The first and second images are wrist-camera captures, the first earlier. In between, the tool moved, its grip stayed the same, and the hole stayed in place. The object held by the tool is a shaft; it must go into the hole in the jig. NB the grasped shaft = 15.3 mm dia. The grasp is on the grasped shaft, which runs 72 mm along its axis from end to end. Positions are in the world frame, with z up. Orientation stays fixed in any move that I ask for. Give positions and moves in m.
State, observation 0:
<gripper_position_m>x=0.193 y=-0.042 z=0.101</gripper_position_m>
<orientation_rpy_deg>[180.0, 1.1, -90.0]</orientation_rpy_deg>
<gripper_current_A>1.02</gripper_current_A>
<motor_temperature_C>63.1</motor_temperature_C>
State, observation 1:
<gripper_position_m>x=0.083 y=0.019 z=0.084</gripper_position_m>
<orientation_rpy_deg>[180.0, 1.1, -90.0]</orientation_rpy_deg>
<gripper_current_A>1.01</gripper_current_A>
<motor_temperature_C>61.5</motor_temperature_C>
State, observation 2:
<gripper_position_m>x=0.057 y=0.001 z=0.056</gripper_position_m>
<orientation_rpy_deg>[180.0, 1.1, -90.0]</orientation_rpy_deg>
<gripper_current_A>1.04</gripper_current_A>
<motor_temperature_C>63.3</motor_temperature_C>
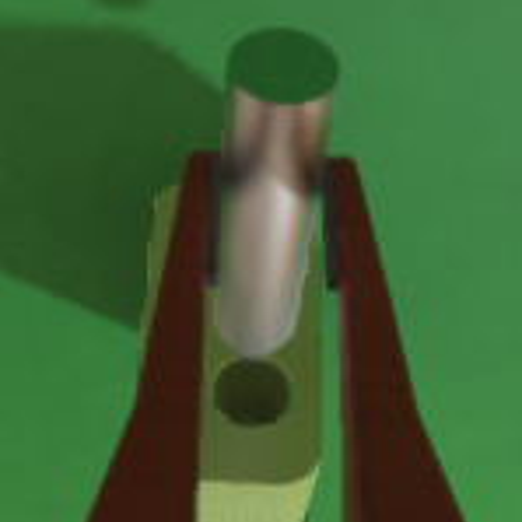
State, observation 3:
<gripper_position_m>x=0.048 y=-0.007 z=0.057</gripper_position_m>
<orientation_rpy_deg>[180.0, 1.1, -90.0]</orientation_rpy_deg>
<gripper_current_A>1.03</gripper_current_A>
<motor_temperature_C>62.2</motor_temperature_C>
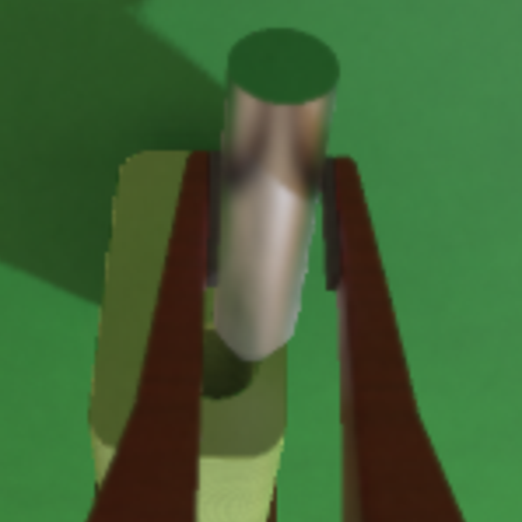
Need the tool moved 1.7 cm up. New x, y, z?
x=0.048 y=-0.007 z=0.074
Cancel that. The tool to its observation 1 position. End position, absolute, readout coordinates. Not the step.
x=0.083 y=0.019 z=0.084
